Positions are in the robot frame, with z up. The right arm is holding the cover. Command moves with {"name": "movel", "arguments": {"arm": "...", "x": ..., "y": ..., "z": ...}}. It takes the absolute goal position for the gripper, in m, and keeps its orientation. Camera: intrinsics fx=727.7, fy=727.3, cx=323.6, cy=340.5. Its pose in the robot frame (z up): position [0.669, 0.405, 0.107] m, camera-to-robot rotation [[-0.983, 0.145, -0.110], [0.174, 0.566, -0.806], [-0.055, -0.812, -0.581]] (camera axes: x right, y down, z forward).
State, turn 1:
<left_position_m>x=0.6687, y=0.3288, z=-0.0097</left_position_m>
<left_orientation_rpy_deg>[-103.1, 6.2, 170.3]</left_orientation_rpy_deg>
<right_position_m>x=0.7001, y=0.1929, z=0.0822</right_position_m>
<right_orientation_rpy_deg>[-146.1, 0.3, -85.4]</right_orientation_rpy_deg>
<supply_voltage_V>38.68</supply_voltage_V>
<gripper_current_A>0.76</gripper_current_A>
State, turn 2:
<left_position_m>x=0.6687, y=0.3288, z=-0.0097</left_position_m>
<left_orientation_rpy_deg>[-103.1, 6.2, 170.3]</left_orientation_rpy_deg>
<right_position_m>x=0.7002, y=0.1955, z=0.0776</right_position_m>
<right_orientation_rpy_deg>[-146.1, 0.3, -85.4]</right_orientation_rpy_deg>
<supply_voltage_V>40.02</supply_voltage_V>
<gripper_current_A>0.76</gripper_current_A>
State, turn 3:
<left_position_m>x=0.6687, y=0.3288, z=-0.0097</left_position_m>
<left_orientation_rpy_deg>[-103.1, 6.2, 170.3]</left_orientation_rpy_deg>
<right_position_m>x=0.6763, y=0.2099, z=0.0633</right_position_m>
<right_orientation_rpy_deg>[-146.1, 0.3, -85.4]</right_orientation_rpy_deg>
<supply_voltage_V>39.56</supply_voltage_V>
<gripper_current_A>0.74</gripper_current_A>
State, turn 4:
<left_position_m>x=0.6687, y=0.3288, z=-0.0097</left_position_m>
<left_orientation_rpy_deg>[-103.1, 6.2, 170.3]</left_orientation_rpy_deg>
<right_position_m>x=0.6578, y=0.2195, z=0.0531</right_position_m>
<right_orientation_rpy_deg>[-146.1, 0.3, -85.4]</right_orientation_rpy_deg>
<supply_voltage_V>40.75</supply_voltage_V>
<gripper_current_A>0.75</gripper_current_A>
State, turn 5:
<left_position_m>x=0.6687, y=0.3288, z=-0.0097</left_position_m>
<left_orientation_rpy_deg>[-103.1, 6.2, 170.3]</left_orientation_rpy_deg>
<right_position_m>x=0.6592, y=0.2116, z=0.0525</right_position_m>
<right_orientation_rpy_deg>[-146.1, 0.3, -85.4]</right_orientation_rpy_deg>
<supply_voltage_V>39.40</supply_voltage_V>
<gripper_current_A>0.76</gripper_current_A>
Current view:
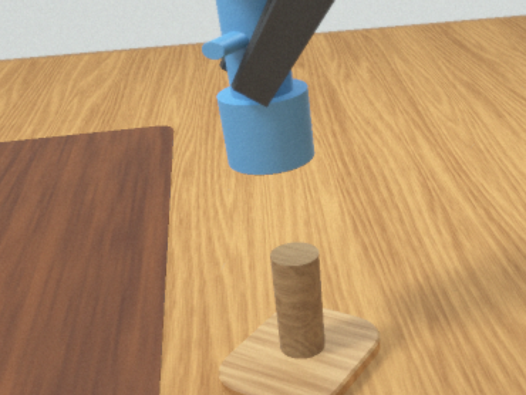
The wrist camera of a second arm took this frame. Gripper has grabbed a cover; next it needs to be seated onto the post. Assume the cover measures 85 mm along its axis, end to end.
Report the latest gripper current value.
0.76 A
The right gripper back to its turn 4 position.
{"name": "movel", "arguments": {"arm": "right", "x": 0.6578, "y": 0.2195, "z": 0.0531}}
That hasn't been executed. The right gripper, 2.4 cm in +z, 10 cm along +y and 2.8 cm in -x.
{"name": "movel", "arguments": {"arm": "right", "x": 0.6312, "y": 0.3116, "z": 0.0765}}
